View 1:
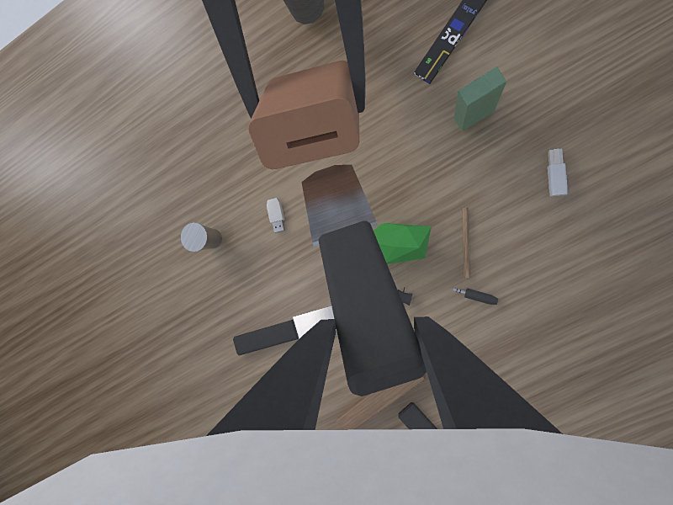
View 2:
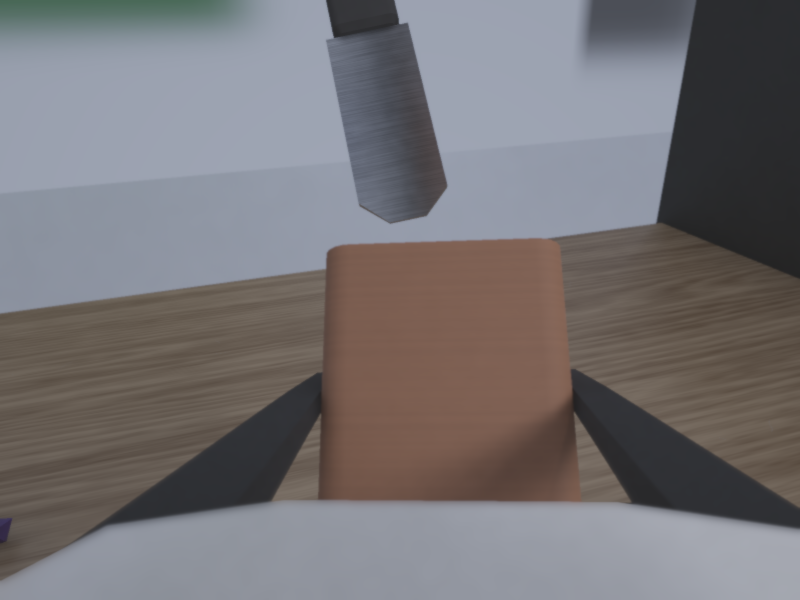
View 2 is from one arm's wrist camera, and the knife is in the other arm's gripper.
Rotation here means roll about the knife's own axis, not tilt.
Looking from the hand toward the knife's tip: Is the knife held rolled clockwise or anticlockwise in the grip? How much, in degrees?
12.4° anticlockwise
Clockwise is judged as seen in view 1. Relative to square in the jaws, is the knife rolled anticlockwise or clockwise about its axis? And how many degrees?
12.4° anticlockwise
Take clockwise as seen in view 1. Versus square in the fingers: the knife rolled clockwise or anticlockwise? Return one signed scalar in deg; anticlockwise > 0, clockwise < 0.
+12.4
